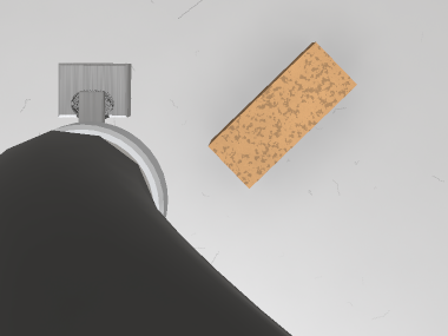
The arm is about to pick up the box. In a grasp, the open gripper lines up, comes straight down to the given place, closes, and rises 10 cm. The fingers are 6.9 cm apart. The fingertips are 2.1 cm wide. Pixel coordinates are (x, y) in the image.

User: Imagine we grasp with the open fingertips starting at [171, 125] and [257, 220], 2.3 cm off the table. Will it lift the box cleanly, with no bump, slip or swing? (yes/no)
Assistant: no
